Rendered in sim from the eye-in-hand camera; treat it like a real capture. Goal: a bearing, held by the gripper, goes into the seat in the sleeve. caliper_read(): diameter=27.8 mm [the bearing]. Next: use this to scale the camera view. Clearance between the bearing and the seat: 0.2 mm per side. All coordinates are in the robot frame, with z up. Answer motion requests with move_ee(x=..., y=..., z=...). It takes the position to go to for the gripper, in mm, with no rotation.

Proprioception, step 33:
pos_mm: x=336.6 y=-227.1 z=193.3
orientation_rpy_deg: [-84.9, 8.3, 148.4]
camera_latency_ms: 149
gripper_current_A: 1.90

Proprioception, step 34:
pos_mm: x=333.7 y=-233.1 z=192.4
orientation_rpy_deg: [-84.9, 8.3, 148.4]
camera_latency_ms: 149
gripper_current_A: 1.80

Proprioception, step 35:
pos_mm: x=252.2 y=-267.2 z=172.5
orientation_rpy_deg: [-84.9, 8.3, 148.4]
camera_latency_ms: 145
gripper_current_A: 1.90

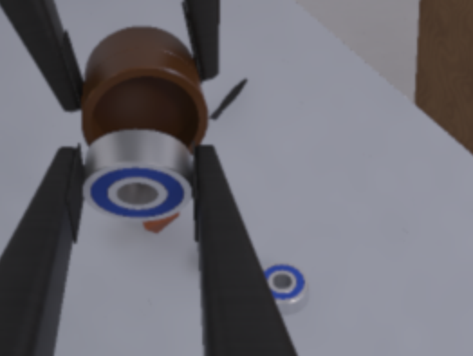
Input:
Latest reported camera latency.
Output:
145 ms
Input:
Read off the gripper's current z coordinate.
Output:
172.5
